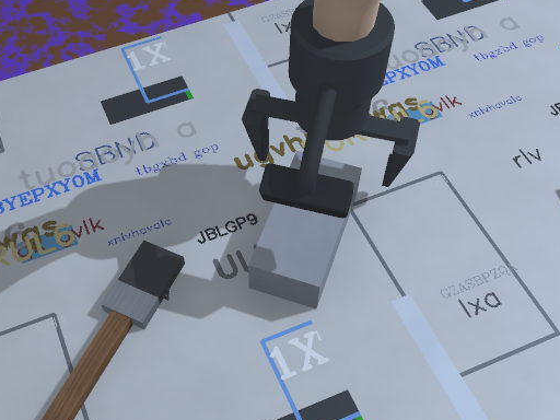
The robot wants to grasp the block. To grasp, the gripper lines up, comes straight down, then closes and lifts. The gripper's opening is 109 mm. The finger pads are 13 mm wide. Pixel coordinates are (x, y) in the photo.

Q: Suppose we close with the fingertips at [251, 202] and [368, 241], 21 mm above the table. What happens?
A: It's held firmly, and lifts cleanly.
